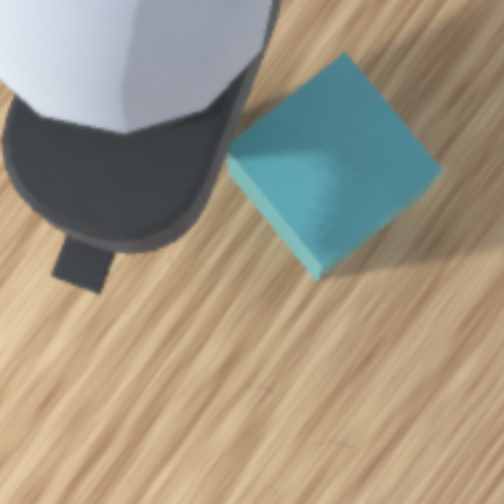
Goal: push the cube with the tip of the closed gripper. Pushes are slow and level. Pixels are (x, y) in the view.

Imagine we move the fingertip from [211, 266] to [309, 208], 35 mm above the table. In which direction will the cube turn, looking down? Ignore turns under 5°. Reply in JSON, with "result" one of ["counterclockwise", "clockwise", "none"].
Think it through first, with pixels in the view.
In the view, it goes mostly right.
The center of mass is at [330, 172]. Projected to the push's height, it's at [331, 168].
The push's line passes below the center of mass.
Pushing right, below the center of mass, turns it counterclockwise.
Answer: {"result": "counterclockwise"}
